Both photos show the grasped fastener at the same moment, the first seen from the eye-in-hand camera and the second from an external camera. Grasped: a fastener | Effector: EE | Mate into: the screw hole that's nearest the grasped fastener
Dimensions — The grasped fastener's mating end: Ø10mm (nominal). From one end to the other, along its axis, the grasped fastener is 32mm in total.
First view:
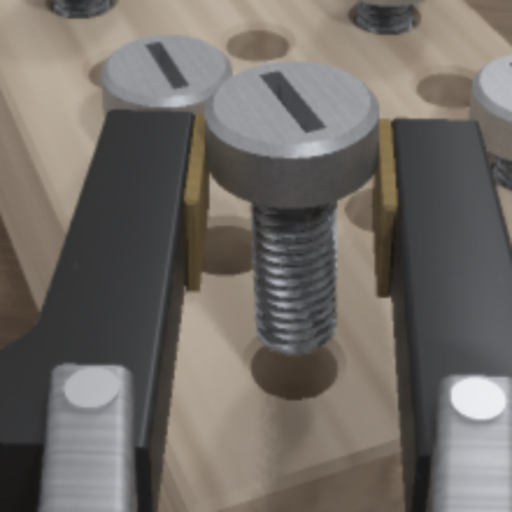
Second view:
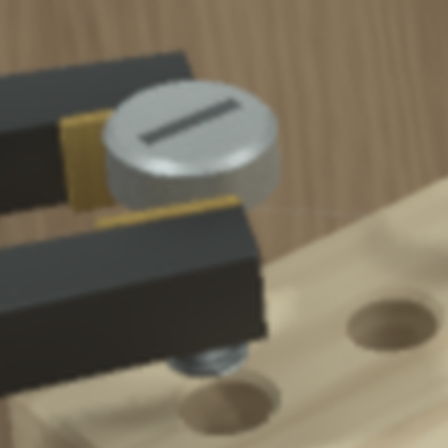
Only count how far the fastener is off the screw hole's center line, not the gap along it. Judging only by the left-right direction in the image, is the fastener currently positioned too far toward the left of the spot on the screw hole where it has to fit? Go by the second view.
Yes
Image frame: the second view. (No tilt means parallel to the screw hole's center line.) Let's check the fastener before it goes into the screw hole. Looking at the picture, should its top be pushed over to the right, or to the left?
Left
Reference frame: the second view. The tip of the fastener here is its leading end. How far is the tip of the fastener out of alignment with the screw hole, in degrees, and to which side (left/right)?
2 degrees, left
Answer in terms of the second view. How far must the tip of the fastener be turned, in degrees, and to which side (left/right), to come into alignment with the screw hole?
2 degrees, right
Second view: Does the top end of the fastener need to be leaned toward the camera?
Yes
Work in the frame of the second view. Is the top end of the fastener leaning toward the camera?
No
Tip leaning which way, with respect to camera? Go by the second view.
Toward the camera.
